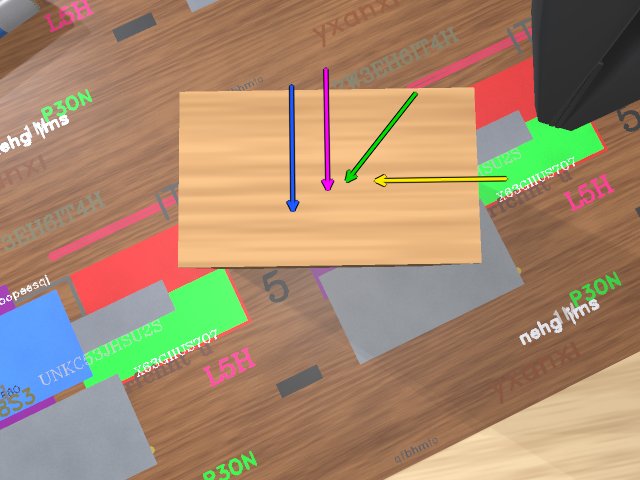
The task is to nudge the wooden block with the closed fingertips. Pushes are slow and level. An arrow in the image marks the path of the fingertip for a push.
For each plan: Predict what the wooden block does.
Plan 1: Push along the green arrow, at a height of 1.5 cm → It slides, and turns clockwise by about 15° (seen from above).
